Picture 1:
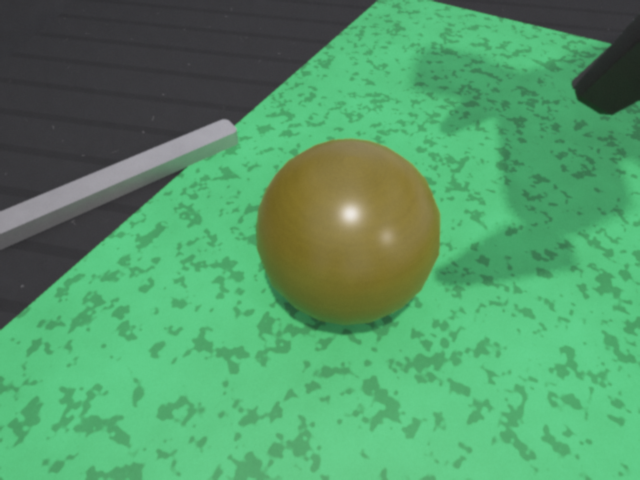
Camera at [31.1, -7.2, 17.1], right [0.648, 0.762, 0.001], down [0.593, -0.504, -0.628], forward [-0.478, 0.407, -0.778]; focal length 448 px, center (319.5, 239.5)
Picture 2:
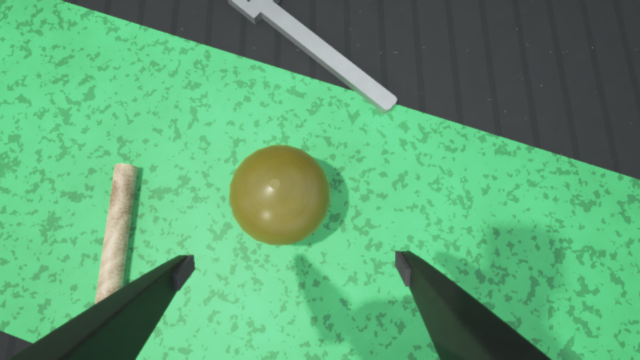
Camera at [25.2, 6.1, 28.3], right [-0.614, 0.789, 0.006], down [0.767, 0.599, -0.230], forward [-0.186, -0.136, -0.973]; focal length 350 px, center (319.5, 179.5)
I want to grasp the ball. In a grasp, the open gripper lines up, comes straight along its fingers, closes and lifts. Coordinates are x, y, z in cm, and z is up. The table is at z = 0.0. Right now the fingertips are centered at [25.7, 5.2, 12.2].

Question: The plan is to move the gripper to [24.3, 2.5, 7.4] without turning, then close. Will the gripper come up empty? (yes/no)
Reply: yes

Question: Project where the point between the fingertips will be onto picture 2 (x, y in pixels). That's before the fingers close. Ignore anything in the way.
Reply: [280, 212]
